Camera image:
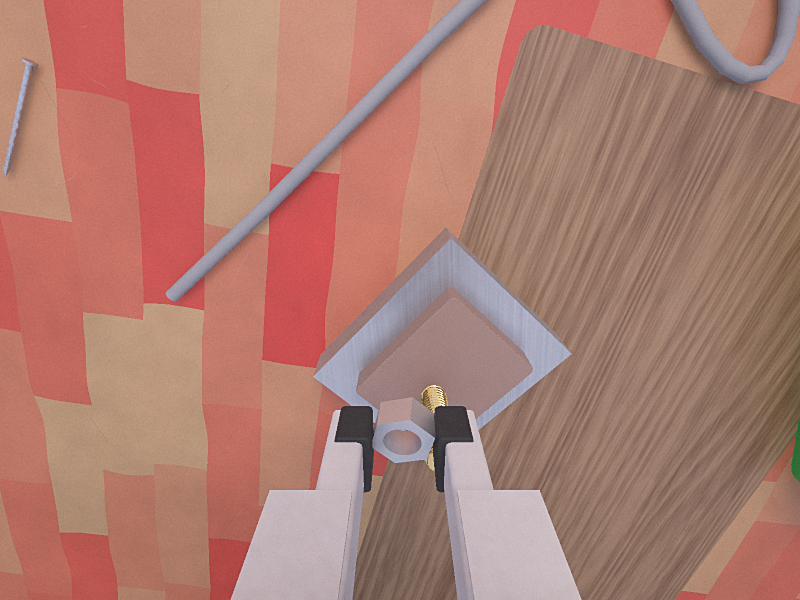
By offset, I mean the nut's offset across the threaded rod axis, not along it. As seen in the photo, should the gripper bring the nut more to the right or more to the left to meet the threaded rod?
It should bring it more to the right.

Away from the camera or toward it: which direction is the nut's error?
Toward the camera.

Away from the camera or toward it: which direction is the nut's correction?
Away from the camera.

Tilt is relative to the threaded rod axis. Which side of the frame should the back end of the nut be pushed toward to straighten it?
Right

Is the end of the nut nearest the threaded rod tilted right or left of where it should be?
right

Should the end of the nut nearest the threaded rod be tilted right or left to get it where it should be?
left

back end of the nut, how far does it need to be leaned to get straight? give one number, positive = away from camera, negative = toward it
-10°

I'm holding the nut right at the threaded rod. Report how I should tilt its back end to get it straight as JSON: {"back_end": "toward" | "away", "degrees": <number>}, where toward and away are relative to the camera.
{"back_end": "toward", "degrees": 10}
